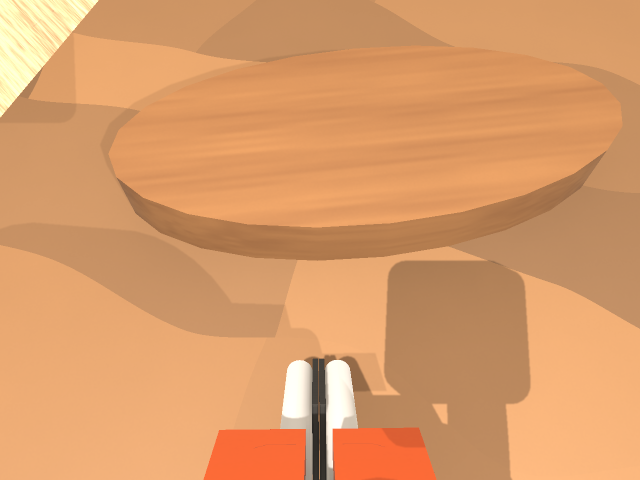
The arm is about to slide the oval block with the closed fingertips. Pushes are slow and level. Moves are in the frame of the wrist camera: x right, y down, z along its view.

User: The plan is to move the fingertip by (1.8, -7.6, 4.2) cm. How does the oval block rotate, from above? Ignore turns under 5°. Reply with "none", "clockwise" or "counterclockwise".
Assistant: none

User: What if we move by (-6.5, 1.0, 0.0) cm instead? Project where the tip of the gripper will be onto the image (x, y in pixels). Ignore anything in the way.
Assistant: (94, 426)

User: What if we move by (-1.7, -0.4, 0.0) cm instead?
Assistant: (260, 378)
